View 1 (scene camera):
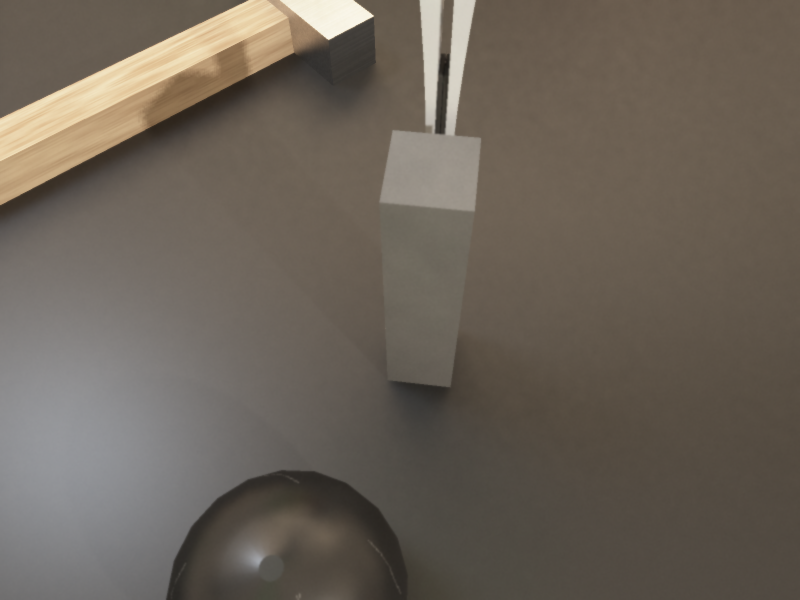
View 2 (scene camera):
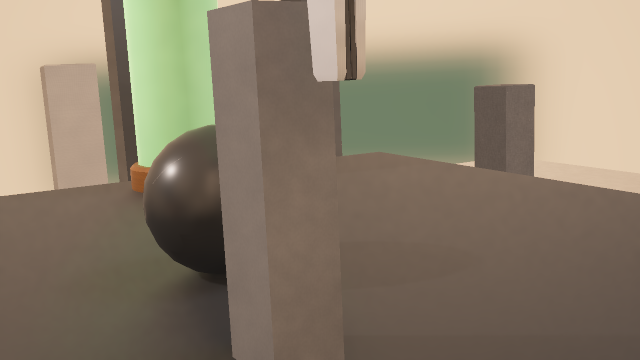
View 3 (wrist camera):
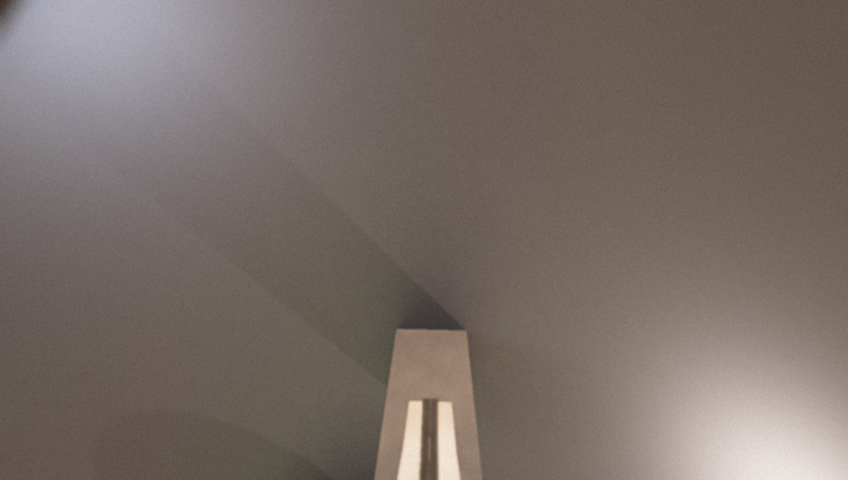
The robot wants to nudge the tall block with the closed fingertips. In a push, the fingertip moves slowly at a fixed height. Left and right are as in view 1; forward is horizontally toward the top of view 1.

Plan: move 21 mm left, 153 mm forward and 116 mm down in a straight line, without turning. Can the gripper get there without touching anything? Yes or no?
No
